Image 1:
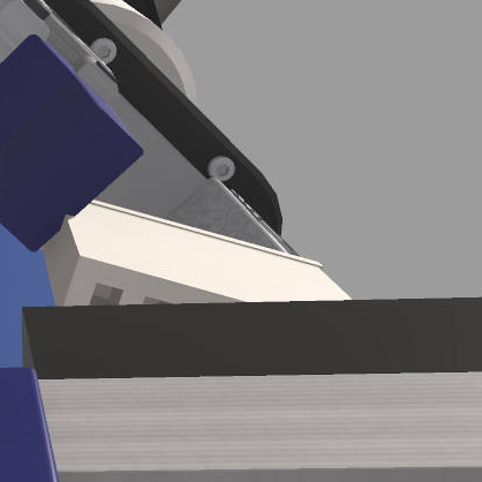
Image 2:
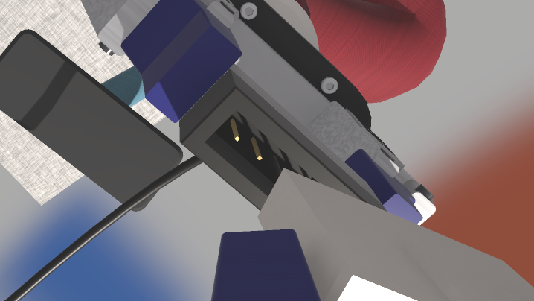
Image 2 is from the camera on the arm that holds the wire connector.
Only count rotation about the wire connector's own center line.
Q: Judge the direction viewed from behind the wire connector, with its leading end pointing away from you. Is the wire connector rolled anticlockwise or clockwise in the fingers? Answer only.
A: clockwise
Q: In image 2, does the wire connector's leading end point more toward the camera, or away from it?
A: away
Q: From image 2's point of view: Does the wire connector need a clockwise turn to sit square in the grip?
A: no
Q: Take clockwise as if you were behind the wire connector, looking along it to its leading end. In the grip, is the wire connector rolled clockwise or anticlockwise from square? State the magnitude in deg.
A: clockwise, 29°
